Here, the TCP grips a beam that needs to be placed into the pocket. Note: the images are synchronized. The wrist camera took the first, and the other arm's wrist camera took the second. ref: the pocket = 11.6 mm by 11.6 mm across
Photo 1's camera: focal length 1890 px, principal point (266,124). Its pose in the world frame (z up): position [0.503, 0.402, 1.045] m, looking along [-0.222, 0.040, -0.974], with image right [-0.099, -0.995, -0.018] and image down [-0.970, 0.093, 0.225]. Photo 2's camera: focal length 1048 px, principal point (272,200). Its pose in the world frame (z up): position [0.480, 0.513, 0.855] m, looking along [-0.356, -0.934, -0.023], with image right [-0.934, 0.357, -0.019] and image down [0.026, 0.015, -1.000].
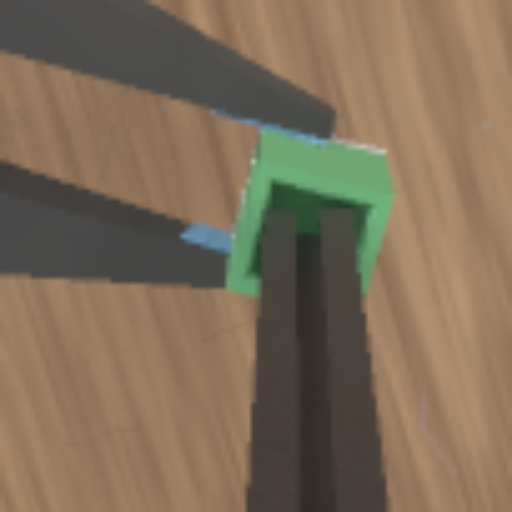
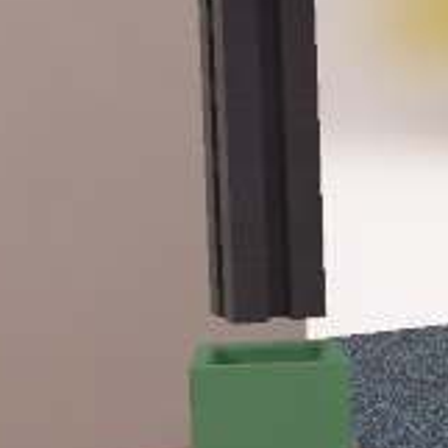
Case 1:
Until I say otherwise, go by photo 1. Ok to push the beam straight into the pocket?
No. Turn the beam 17° clockwise, as seen from its rear end. Then slide it straight in.
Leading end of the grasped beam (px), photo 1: (309,252)
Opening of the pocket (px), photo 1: (309,242)
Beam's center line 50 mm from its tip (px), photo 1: (314,406)
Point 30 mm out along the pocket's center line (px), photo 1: (312,322)
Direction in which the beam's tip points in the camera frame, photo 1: [0.01, -0.21, 0.98]
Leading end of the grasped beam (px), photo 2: (266,315)
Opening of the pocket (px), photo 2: (267,352)
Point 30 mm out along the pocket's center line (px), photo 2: (256,73)
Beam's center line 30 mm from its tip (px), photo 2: (256,35)
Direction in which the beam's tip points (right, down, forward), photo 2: [0.04, 1.00, 0.02]
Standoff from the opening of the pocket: 0.0040 m
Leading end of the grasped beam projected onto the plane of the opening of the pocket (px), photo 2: (268,352)
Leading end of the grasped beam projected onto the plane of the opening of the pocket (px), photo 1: (308,242)
